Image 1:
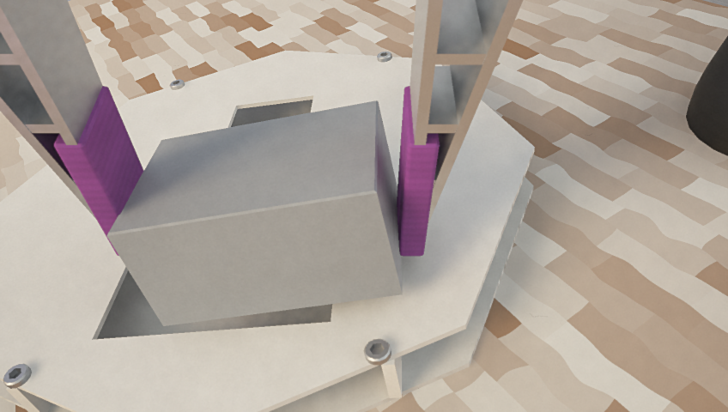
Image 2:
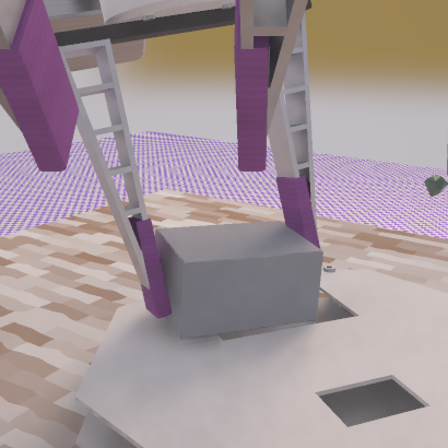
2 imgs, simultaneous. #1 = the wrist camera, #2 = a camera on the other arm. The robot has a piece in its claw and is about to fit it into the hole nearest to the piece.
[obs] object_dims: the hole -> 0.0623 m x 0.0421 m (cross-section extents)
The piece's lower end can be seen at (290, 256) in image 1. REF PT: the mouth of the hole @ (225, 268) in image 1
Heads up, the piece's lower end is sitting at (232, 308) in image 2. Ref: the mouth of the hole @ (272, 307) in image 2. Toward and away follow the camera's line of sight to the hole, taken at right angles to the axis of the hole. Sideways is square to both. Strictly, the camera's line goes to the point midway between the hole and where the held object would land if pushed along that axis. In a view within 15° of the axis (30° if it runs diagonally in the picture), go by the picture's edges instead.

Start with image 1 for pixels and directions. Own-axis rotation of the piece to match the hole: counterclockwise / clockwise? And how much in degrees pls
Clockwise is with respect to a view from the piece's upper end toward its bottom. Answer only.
clockwise, 1°
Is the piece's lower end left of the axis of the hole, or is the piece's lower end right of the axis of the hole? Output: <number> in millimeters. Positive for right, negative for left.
+17
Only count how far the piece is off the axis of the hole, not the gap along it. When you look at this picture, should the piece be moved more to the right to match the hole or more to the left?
left
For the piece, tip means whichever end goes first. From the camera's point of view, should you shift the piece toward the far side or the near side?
The far side
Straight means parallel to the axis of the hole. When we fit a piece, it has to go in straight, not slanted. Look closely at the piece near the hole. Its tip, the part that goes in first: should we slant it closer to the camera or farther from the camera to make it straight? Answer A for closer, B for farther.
B
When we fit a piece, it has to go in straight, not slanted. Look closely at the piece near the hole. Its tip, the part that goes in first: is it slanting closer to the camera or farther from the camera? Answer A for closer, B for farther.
A
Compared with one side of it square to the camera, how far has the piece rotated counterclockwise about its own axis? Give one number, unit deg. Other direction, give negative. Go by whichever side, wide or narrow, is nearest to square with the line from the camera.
-21
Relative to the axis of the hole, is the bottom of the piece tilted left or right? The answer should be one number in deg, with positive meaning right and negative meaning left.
+1
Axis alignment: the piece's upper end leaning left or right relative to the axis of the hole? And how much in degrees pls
left, 1°
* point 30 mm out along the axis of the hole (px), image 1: (187, 184)
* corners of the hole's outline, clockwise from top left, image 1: (144, 226), (342, 206), (330, 321), (91, 339)
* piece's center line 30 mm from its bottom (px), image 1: (253, 164)
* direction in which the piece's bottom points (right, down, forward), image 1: [0.21, 0.78, 0.59]
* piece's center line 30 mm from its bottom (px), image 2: (237, 241)
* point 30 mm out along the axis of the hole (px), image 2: (273, 241)
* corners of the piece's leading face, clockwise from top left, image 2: (152, 296), (274, 283), (314, 320), (180, 339)
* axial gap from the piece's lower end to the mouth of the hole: 3 mm
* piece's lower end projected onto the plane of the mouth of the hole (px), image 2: (232, 314)
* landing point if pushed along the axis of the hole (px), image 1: (292, 263)
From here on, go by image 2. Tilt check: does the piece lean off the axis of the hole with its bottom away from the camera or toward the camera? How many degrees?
away, 2°
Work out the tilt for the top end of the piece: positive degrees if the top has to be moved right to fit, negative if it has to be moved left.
-4°
